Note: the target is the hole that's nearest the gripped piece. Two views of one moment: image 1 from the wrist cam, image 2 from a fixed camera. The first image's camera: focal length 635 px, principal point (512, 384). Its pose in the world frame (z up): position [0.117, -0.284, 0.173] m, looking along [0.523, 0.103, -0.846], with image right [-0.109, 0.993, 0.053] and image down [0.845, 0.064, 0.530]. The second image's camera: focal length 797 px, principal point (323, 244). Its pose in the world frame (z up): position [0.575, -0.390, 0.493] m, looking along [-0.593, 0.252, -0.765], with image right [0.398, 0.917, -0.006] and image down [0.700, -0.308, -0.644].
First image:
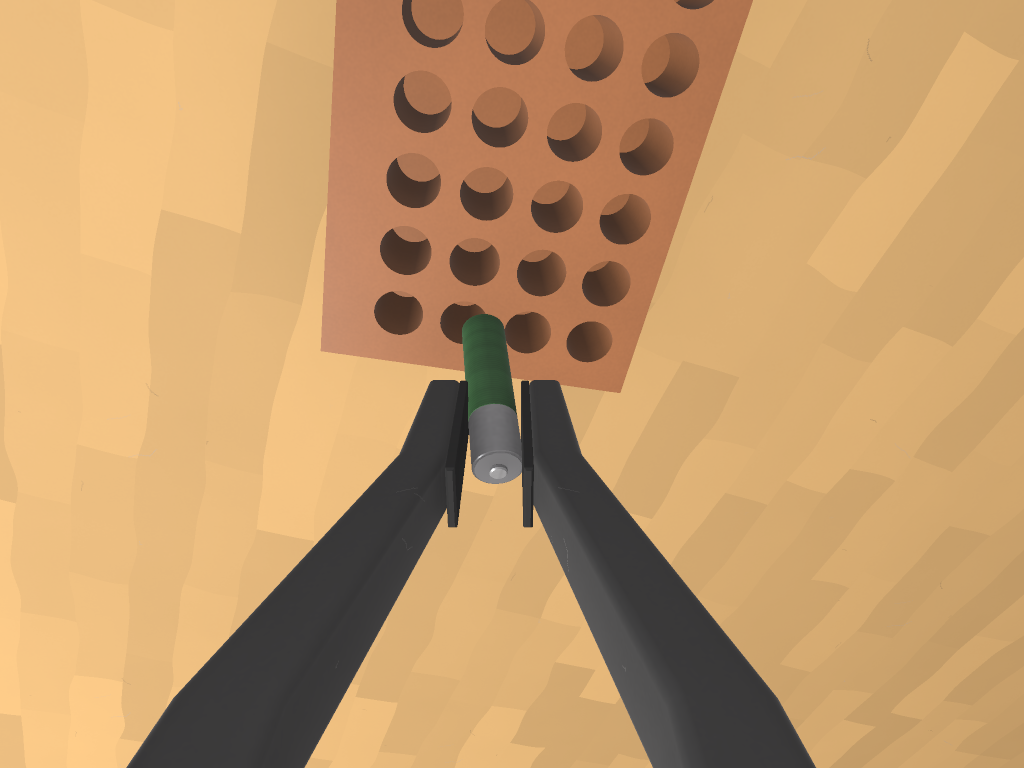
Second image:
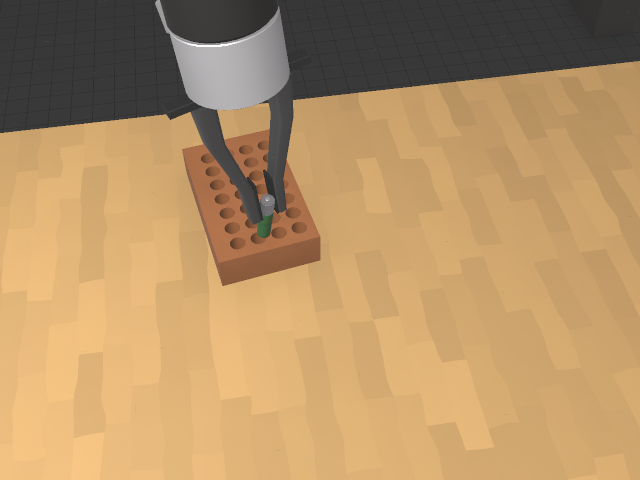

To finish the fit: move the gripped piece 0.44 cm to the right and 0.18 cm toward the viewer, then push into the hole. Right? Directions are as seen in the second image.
Not yet. That move goes the wrong way. Swing the gripped piece's back end 6.9 deg to the left and 9.5 deg away from the viewer, pivoting on its tip. Move the gripped piece 0.44 cm to the left and 0.18 cm toward the viewer. Then slide it straight in.
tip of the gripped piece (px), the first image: (483, 330)
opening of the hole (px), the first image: (464, 323)
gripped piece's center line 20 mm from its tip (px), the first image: (489, 385)
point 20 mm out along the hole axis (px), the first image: (463, 363)
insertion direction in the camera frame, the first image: [-0.05, -0.53, 0.85]
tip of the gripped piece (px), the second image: (263, 232)
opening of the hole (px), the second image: (258, 238)
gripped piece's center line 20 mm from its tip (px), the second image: (265, 218)
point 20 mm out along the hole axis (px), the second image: (256, 220)
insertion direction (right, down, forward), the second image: [0.01, 0.64, 0.76]
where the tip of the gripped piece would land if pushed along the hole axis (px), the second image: (263, 235)
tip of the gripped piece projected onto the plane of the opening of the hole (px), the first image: (482, 322)

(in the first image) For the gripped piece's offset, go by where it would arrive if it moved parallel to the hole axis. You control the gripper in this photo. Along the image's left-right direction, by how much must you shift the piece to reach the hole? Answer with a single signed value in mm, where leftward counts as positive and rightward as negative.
+4.7 mm

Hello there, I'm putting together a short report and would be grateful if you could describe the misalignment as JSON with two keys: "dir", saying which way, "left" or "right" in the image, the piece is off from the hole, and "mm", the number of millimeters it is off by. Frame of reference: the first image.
{"dir": "right", "mm": 4.7}

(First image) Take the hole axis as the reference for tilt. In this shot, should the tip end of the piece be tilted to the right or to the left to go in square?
It should be tilted to the right.

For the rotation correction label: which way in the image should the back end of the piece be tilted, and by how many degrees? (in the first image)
Left, 3.1°
